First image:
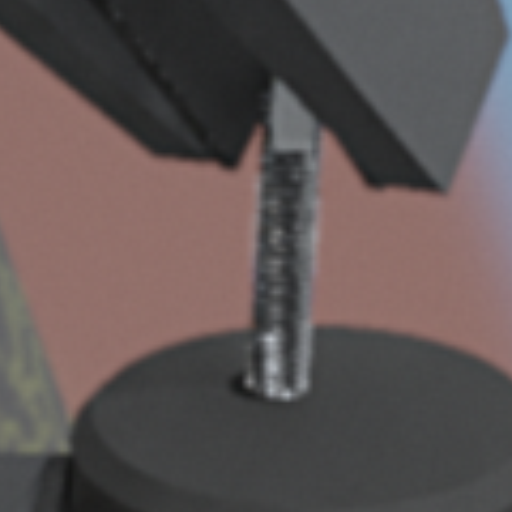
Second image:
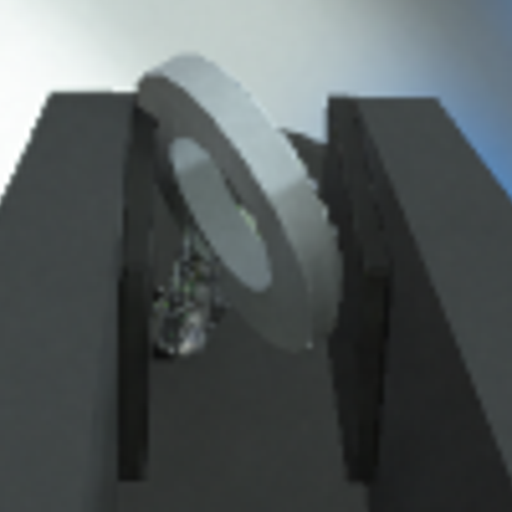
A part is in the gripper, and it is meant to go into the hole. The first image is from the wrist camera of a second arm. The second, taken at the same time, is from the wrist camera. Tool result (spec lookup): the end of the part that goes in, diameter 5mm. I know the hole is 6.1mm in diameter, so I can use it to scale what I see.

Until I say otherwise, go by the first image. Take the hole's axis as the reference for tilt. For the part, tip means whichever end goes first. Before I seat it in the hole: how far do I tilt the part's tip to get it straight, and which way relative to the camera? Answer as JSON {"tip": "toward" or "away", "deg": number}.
{"tip": "toward", "deg": 3}

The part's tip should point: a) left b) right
b

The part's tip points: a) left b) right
a

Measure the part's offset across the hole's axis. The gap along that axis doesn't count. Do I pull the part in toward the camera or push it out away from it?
Push it out away from the camera, 1.0 mm.

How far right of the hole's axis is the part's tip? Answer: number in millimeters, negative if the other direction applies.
+1.1

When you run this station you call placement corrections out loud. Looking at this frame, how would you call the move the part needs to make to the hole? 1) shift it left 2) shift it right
1
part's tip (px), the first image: (276, 386)
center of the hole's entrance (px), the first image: (263, 384)
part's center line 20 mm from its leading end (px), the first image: (290, 149)
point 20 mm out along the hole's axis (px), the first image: (263, 146)
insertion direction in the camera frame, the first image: [0.00, 0.93, 0.37]
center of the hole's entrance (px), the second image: (161, 324)
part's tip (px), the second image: (180, 327)
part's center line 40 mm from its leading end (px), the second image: (262, 153)
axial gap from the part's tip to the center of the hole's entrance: 0.3 mm
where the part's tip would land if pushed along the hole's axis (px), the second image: (180, 328)
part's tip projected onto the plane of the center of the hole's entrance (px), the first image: (276, 389)

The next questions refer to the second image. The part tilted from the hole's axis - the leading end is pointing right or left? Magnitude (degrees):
left, 4°
